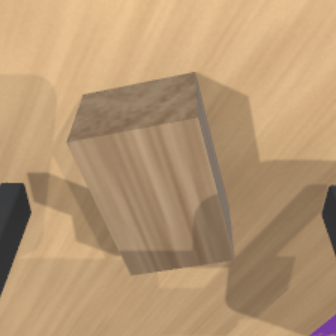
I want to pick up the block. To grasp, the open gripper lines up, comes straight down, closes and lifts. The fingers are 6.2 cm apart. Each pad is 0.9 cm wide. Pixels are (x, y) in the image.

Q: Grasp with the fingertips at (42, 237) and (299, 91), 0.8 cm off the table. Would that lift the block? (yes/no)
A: yes
